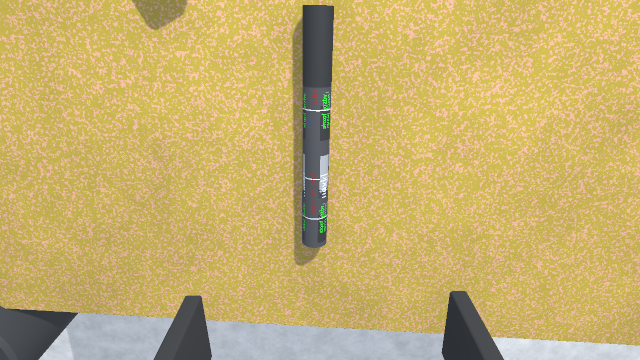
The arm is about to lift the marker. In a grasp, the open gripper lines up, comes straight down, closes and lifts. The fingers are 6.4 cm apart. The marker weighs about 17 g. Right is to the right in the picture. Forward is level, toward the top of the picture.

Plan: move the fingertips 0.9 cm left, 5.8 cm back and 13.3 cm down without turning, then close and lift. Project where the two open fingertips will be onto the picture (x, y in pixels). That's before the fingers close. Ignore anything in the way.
(261, 244) and (357, 242)

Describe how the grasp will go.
It's held firmly, and lifts cleanly.

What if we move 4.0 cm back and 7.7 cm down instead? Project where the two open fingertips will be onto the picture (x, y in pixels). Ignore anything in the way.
(260, 273) and (386, 271)
